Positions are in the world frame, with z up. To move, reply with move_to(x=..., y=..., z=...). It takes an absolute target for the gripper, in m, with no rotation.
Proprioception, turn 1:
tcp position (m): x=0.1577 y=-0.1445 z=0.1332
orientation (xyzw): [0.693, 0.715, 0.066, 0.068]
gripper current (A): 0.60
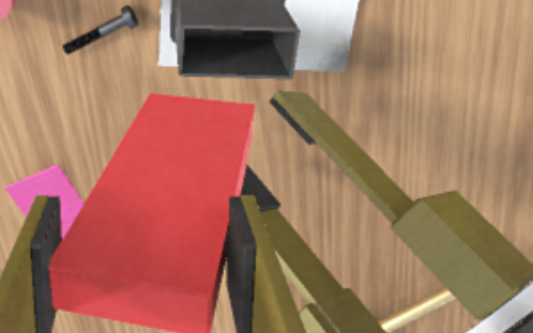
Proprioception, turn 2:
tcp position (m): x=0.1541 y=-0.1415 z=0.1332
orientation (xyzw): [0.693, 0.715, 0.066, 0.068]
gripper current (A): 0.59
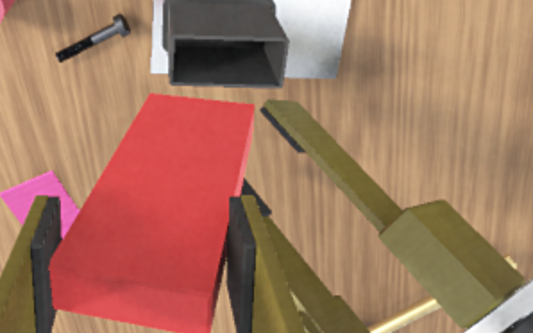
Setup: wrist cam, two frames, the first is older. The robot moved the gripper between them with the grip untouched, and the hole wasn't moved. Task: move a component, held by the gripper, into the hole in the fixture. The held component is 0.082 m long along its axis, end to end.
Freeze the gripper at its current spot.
move_to(x=0.1541, y=-0.1415, z=0.1332)
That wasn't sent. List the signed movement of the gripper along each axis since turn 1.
x=-0.0036 y=0.0030 z=0.0000
